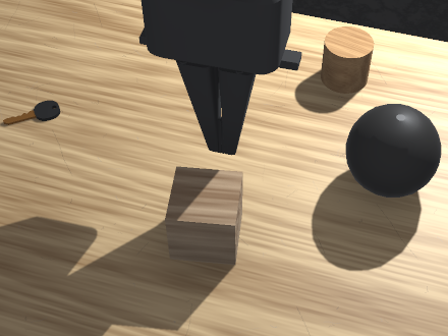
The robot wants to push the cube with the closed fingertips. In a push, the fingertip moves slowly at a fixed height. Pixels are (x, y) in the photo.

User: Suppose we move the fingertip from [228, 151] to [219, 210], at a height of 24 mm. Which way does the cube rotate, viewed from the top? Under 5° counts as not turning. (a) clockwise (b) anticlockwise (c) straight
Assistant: a
